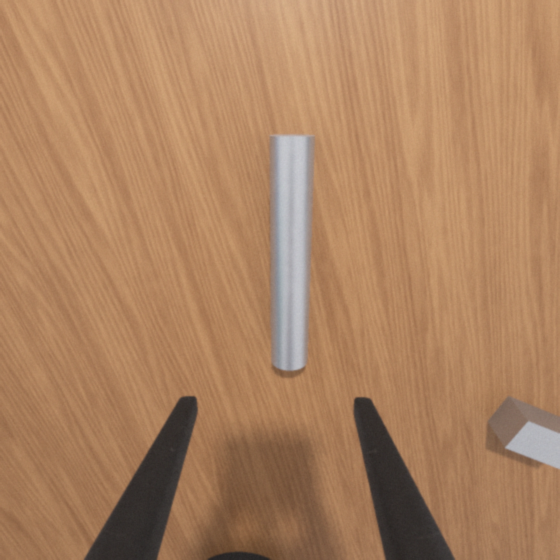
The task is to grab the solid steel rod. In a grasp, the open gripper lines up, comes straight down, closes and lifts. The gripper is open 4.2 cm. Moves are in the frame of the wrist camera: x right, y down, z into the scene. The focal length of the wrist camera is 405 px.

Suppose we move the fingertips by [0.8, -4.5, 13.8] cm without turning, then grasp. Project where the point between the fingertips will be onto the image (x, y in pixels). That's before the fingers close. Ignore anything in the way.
[290, 260]

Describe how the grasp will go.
It's held firmly, and lifts cleanly.

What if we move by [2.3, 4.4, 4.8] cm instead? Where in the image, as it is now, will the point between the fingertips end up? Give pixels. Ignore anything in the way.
[336, 479]

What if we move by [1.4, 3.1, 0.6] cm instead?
[323, 509]

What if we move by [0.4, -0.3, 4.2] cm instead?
[286, 362]

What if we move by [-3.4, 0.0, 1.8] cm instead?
[167, 387]

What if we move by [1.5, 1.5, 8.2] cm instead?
[308, 383]

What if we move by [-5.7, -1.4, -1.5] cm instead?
[27, 363]

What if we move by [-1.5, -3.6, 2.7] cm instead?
[232, 272]

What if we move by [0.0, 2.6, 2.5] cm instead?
[276, 460]
